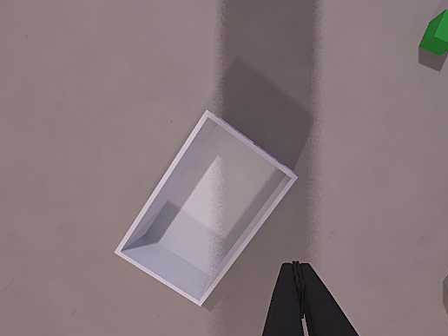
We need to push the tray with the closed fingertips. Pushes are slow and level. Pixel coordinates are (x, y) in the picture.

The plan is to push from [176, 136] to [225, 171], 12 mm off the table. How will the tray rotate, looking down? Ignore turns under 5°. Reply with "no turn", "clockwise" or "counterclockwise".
clockwise
